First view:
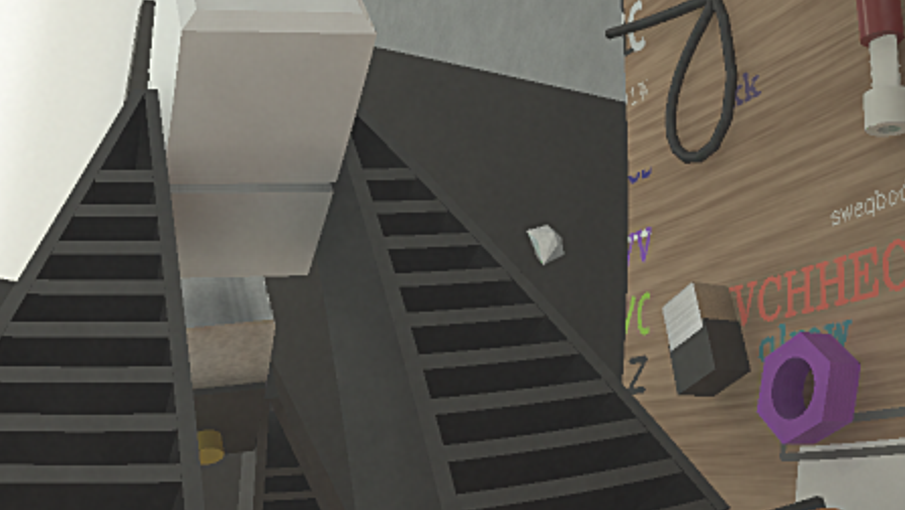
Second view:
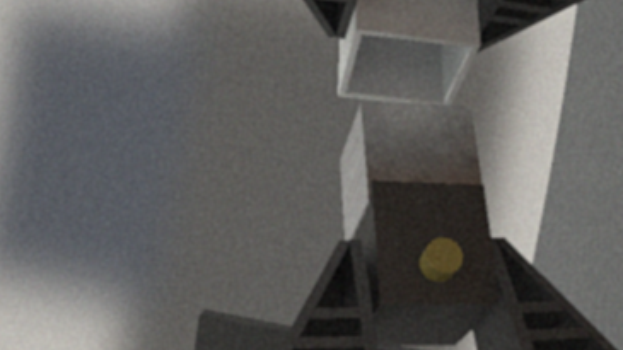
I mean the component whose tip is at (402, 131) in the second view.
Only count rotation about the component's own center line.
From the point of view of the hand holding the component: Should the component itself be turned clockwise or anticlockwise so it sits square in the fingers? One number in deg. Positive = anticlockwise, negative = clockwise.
5

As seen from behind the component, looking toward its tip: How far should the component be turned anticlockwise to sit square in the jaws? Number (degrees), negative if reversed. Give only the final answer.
5

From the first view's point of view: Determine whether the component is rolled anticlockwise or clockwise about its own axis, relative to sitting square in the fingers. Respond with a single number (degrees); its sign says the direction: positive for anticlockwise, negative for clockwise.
5

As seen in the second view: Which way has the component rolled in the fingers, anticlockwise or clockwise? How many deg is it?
5 degrees clockwise
